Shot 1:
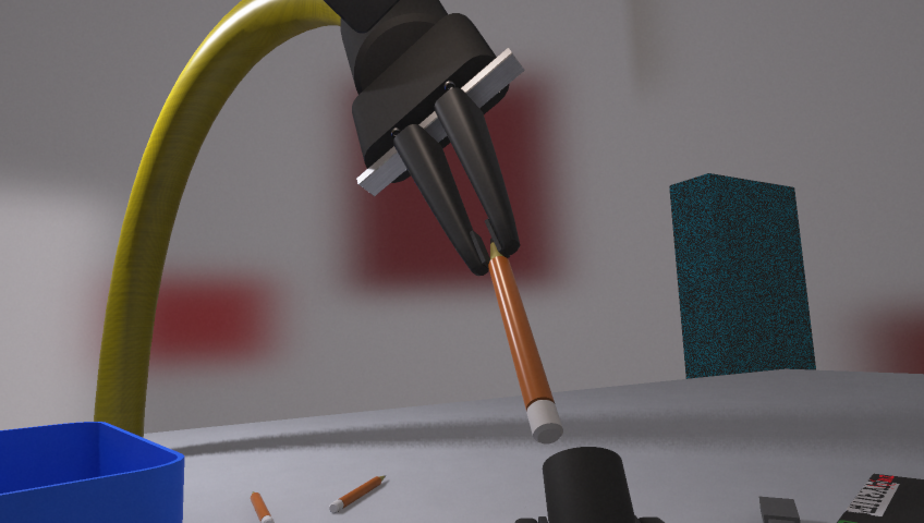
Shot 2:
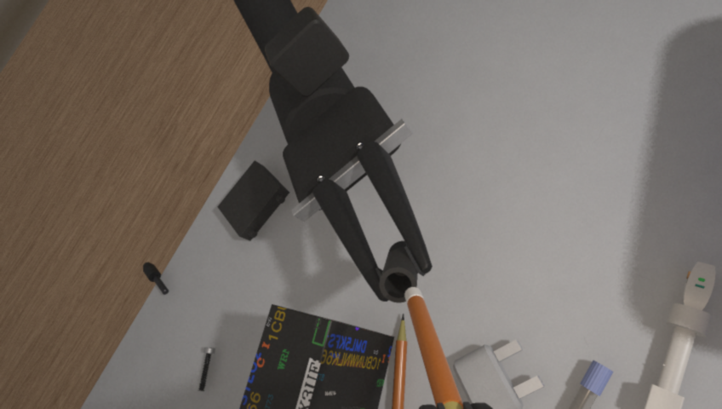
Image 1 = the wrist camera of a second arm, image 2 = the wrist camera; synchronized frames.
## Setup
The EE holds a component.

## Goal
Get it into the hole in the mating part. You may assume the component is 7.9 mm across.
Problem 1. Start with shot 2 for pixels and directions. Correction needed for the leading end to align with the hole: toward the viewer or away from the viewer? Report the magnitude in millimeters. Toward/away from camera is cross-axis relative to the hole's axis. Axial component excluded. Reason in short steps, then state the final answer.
Shot 2: leading end at (412, 293), hole at (398, 285)
Shot 1: leading end at (549, 436), hole at (581, 465)
Let g be the gap along the axis, d the offset away from shot 2's camera, and s the offset to the right in shot 2
s ≈ 7.6 mm
In shot 2 it looks 2.6 mm out along the axis: 0.37 g + 0.93 d - 0.04 s = 2.6
In shot 1 it looks 7.7 mm out along the axis: 0.9 g - 0.36 d - 0.23 s = 7.7
Solving: g = 10.1 mm, d = -0.9 mm
Answer: away, 0.9 mm
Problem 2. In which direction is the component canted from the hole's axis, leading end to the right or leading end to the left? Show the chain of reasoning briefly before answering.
Leading end at (412, 293)
50 mm back along its center line: (433, 357)
If it were straight, that would be at (407, 349)
The difference has a component of 26.9 px to the right
At about 2.88 px/mm, that's 26.9 / 2.88 = 9.3 mm
Its rear end leans asin(9.3 / 50) = 11° that way, so its leading end points to the left
Answer: left
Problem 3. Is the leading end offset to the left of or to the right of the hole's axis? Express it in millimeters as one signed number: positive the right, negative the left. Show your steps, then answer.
Leading end at (412, 293), hole at (398, 285)
Gap along the axis ≈ 10.1 mm
Pushed straight in, it lands at (413, 285)
Its miss has a component of 15.5 px to the right
Scale that way ≈ 2.05 px/mm
Offset = 15.5 / 2.05 = 7.6 mm
Answer: 7.6
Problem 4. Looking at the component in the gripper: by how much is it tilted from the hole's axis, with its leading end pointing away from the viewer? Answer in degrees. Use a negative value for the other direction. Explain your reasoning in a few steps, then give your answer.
Leading end at (412, 293)
50 mm back along its center line: (433, 357)
If it were straight, that would be at (407, 349)
The difference has a component of 5.1 px away from the viewer
At about 2.58 px/mm, that's 5.1 / 2.58 = 2.0 mm
Its rear end leans asin(2.0 / 50) = 2° that way, so its leading end points toward the viewer
Answer: -2
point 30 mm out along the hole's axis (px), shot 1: (563, 360)
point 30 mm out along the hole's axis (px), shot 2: (393, 311)
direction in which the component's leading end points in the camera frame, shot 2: [-0.03, -0.25, 0.97]
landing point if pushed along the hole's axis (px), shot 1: (554, 475)
